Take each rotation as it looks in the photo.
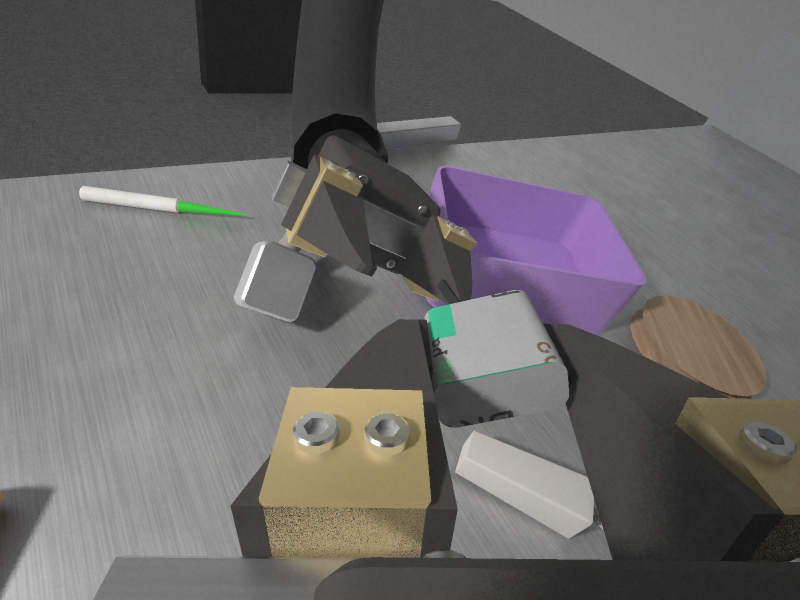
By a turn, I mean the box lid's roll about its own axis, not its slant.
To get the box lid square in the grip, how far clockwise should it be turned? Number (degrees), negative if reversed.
17

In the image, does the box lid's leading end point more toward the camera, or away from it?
away

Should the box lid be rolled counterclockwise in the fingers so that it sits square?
no
